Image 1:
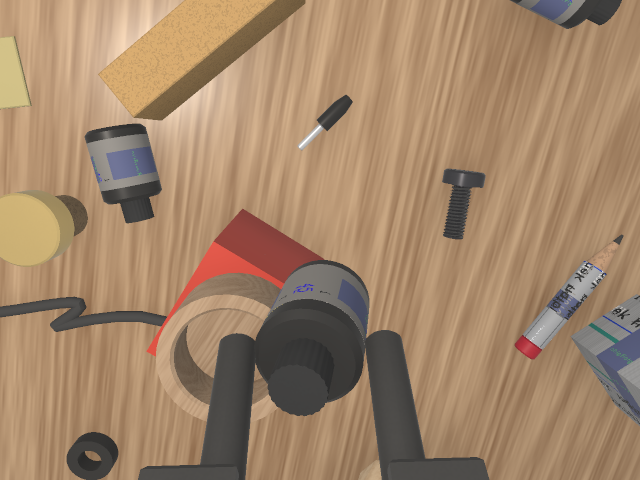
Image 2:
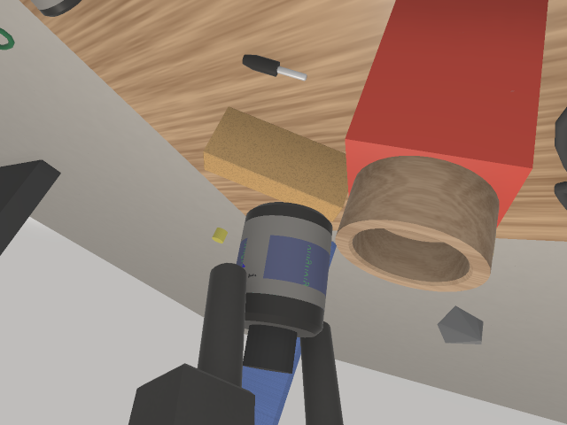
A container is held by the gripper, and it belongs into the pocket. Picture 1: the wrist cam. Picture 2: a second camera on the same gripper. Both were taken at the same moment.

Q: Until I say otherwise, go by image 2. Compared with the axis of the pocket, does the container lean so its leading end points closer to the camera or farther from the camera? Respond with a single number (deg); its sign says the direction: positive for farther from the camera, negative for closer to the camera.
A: -3
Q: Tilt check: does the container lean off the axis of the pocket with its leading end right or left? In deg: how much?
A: left, 12 degrees
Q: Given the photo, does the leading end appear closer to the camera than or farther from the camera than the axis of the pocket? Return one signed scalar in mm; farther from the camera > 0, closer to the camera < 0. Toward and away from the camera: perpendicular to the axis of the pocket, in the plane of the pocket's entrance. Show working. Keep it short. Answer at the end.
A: Image 2: leading end at (289, 218), pocket at (406, 259)
Image 1: leading end at (325, 298), pocket at (228, 362)
Let g be the gap along the axis, d the offset away from image 2's camera, and s the offset to the right in image 2
s ≈ -43.9 mm
In image 2 it looks -3.9 mm out along the axis: 0.91 g + 0.41 d + 0.07 s = -3.9
In image 1 it looks 25.2 mm across the axis (right is positive): -0.92 d - 0.38 s = 25.2
Solving: g = 3.3 mm, d = -9.3 mm
So: -9.3
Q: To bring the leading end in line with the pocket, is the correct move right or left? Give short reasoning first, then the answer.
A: Leading end at (289, 218), pocket at (406, 259)
Gap along the axis ≈ 3.0 mm
Pushed straight in, it lands at (292, 211)
Its miss has a component of 123.4 px left
Scale that way ≈ 2.81 px/mm
Offset = 123.4 / 2.81 = 43.9 mm
So: right
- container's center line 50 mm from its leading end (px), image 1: (298, 389)
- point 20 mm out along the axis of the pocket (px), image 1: (217, 392)
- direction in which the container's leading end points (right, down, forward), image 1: [0.16, -0.33, 0.93]
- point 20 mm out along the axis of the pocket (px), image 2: (394, 311)
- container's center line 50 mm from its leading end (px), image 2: (267, 367)
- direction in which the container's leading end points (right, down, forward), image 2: [0.15, -0.90, 0.40]
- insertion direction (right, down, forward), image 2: [0.35, -0.84, 0.43]
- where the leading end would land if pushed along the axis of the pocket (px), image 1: (325, 295)
